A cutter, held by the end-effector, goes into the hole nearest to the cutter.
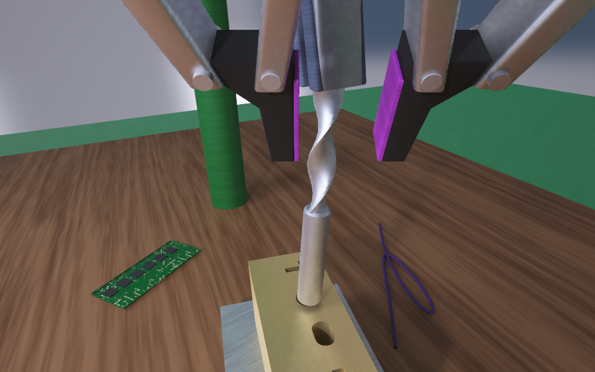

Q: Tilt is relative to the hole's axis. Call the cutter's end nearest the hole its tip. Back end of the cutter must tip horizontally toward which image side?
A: Left
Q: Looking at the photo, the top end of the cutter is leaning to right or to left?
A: right
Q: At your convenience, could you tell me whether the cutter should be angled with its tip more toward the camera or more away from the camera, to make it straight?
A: Toward
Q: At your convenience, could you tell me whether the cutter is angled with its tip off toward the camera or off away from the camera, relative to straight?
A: Away
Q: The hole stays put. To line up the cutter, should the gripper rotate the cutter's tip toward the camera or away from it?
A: Rotate the tip 2° toward the camera.
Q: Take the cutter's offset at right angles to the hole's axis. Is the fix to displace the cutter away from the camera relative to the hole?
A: Yes
